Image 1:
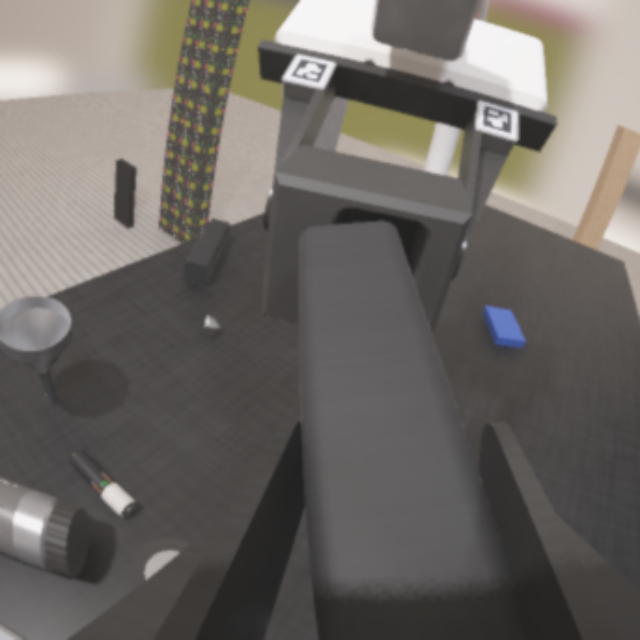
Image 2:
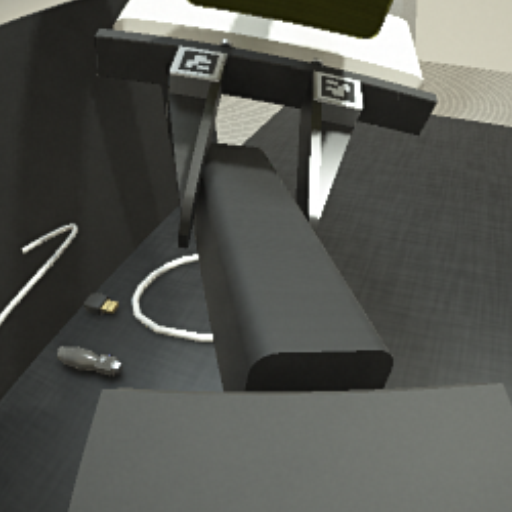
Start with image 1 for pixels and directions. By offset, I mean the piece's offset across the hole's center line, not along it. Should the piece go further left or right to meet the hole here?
right
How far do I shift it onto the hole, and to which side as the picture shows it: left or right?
6.6 mm to the right
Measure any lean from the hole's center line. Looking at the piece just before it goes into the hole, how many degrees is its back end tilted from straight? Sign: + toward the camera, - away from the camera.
-4.6°
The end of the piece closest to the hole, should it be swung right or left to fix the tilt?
It should be swung right.
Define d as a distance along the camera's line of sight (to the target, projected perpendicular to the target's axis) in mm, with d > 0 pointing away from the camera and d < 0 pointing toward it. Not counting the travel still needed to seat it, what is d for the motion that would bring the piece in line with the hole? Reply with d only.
1.2
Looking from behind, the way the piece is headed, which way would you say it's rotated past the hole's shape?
Counterclockwise.
